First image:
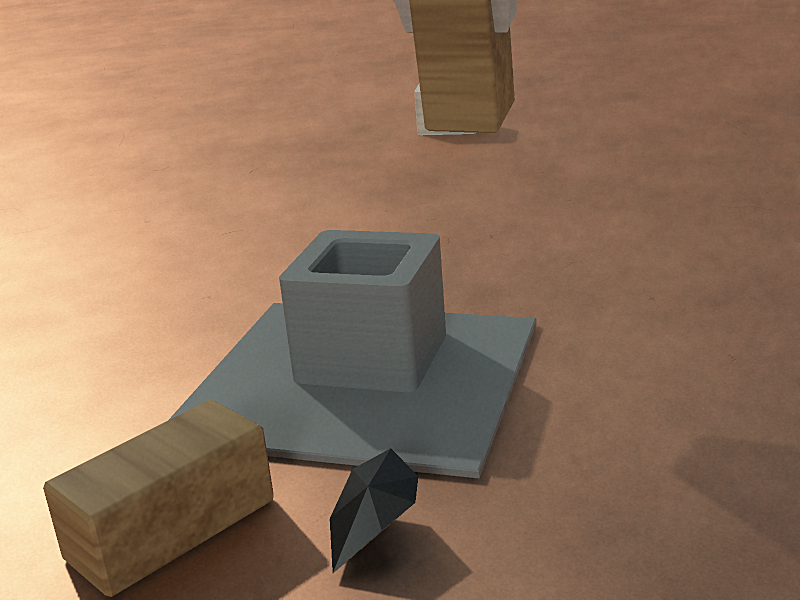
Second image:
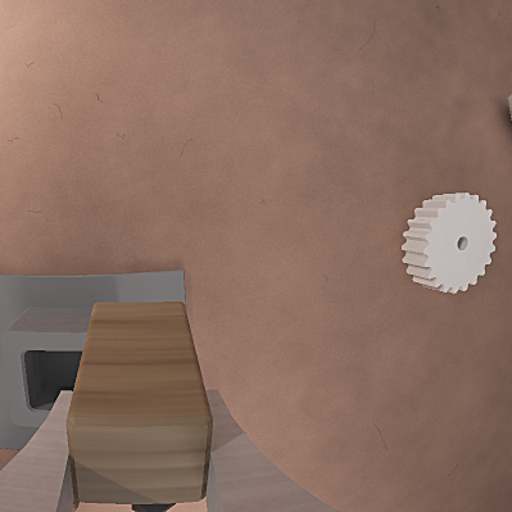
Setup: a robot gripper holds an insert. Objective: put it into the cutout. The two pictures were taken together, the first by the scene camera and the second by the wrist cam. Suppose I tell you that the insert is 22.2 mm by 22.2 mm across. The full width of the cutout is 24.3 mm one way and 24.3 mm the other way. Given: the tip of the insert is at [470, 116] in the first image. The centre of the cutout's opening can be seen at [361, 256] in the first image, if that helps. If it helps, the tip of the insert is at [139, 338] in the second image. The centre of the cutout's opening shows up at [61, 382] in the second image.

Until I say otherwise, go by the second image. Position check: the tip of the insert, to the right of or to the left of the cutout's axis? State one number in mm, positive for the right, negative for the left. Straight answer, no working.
17.8

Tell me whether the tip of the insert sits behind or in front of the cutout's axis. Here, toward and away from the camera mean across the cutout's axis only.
in front

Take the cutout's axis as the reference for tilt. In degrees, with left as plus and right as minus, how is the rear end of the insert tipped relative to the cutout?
-3°

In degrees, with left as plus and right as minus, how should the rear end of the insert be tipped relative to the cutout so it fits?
+3°

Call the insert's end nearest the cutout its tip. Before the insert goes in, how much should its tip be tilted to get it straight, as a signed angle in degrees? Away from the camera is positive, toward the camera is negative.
+10°
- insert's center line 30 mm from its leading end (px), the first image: [461, 18]
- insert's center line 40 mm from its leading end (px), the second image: [139, 440]
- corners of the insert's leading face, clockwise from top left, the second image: [97, 303], [180, 303], [179, 369], [99, 369]
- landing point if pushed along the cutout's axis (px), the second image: [140, 305]
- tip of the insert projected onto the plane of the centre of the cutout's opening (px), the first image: [475, 223]

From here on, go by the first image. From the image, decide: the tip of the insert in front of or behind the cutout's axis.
behind
